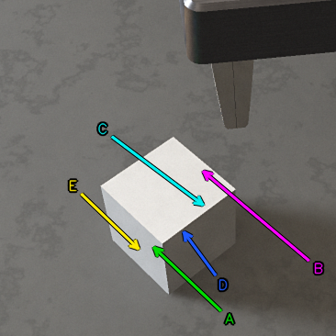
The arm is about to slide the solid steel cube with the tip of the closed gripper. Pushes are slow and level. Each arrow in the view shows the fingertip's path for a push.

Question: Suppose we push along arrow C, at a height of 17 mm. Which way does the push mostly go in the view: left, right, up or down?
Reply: right

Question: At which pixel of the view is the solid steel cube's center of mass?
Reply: (171, 215)

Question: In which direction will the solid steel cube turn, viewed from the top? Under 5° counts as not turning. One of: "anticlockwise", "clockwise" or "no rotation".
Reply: clockwise
